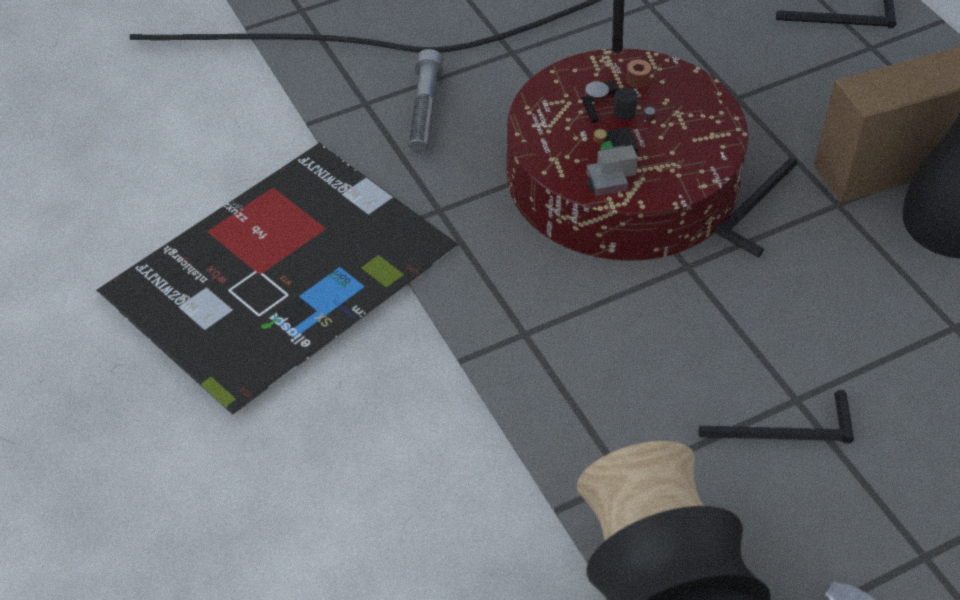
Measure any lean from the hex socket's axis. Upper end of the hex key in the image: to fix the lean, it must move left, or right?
right
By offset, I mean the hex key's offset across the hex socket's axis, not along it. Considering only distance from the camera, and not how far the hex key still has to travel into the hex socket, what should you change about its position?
Move it closer to the camera
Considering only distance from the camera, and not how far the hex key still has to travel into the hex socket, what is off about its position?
It is too far from the camera
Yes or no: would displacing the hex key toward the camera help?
Yes
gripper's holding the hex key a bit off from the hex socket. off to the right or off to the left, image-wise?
to the left
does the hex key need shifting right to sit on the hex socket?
yes
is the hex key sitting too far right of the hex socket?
no
